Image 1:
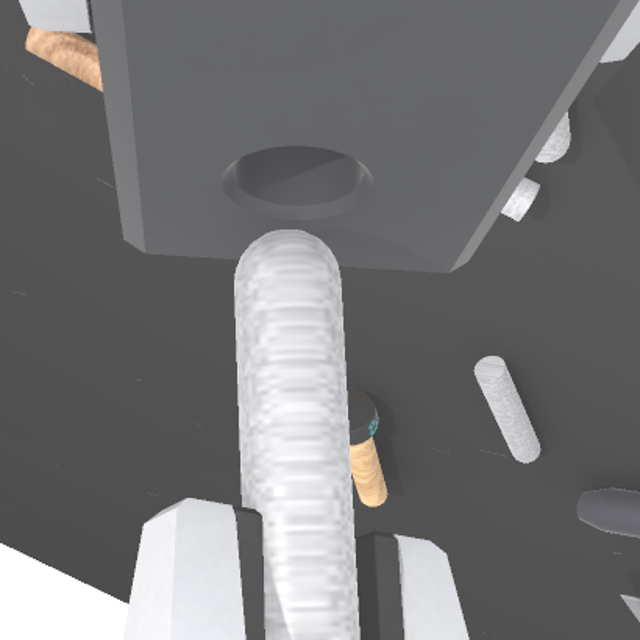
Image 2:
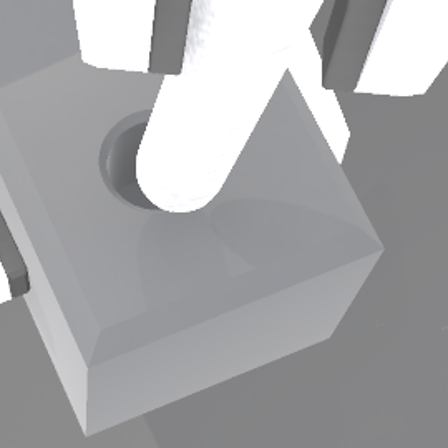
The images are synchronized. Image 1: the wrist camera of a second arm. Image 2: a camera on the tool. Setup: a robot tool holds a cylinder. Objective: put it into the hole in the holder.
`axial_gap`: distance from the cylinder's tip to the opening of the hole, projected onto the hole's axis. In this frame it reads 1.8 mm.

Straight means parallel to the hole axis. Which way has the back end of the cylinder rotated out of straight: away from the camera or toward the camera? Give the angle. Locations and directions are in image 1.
Away from the camera, 5°
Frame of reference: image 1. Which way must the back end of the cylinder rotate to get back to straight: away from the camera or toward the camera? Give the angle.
Toward the camera, 5°
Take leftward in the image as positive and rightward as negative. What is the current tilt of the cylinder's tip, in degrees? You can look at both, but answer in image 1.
5°
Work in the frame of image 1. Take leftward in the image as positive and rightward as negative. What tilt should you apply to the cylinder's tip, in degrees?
-5°
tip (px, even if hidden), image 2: [171, 186]
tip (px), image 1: [285, 233]
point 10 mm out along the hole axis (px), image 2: [166, 91]
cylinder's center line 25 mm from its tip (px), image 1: [301, 601]
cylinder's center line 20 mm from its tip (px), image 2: [236, 42]
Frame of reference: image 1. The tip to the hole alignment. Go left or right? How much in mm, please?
right, 0.6 mm
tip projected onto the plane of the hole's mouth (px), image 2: [170, 196]
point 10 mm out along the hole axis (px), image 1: [289, 328]
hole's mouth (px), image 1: [296, 185]
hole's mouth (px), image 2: [156, 160]
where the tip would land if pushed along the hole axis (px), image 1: [286, 210]
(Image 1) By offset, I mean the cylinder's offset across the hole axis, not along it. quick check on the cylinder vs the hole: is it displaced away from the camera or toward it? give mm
away from the camera, 3.5 mm
